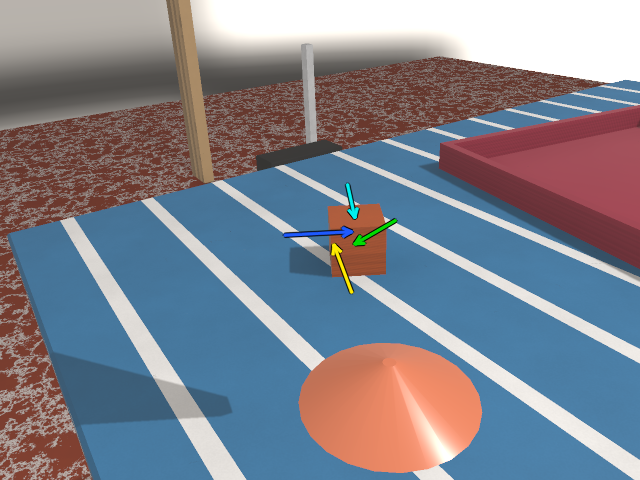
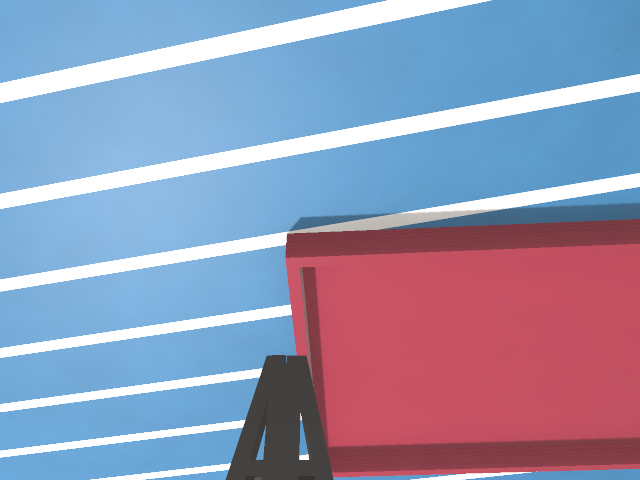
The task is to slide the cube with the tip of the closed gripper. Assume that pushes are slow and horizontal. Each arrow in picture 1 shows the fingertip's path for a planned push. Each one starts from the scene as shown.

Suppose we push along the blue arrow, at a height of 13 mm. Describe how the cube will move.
It slides, and turns clockwise by about 30° (seen from above).

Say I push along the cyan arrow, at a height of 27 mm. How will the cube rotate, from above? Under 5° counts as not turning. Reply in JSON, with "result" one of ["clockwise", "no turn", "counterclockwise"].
{"result": "no turn"}

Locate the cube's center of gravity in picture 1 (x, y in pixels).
[356, 239]
